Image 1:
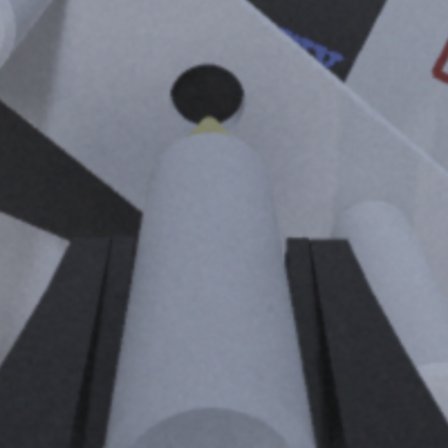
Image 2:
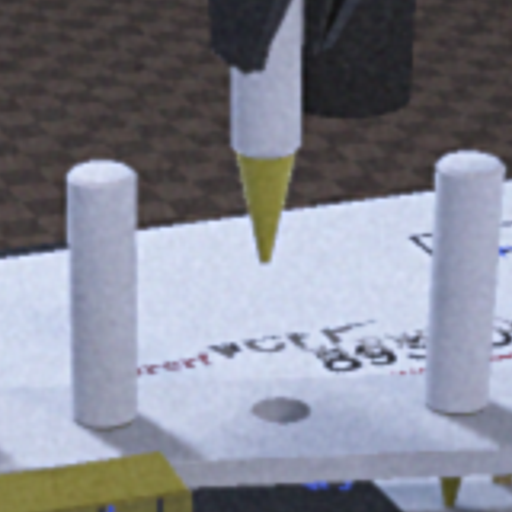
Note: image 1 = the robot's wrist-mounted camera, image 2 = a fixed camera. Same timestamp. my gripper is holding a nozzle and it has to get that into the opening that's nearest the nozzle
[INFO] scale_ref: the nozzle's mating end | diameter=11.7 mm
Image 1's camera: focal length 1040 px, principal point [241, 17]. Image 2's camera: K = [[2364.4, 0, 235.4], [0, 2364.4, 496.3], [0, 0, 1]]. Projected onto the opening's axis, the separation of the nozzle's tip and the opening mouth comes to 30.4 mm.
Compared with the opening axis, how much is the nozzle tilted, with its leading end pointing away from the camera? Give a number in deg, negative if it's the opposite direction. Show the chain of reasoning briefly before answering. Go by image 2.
Leading end at [265, 262]
30 mm back along its center line: [266, 115]
If it were straight, that would be at [268, 116]
The difference has a component of 0.6 px away from the camera
At about 1.68 px/mm, that's 0.6 / 1.68 = 0.4 mm
Its tail end leans asin(0.4 / 30) = 1° that way, so its leading end points towards the camera
So: -1

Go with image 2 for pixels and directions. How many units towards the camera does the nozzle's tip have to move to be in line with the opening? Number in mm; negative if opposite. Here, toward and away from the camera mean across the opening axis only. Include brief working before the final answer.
Image 2: leading end at [265, 262], opening at [281, 410]
Image 1: leading end at [209, 125], opening at [207, 100]
Let g be the gap along the axis, d the offset away from image 2's camera, and s the offset to the right in image 2
s ≈ -4.0 mm
In image 2 it looks 29.0 mm out along the axis: 0.9 g + 0.43 d = 29.0
In image 1 it looks 3.3 mm out along the axis: 0.28 g - 0.63 d + 0.72 s = 3.3
Solving: g = 30.4 mm, d = 3.7 mm
So: +3.7
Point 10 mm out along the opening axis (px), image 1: [207, 119]
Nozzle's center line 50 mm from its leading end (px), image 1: [209, 301]
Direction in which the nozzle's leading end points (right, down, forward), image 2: [0.00, 0.89, 0.45]
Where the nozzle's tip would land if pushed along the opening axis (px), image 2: [261, 401]
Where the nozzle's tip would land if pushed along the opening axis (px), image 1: [209, 66]
